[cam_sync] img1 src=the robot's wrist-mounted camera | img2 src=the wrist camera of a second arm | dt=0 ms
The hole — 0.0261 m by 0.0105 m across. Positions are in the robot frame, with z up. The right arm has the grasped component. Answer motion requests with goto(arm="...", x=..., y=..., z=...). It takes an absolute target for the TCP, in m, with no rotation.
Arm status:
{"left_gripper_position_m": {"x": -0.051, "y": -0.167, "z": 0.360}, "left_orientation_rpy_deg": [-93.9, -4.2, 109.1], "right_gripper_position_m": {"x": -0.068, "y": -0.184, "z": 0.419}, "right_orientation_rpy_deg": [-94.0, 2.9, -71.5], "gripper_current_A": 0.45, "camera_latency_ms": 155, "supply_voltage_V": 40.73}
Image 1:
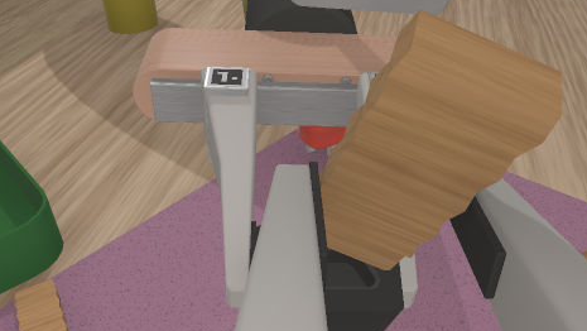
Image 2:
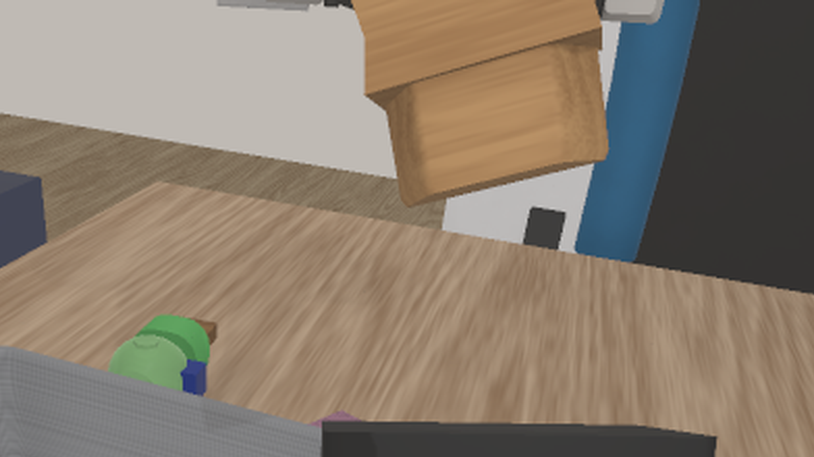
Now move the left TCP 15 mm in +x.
goto(arm="left", x=-0.036, y=-0.167, z=0.360)
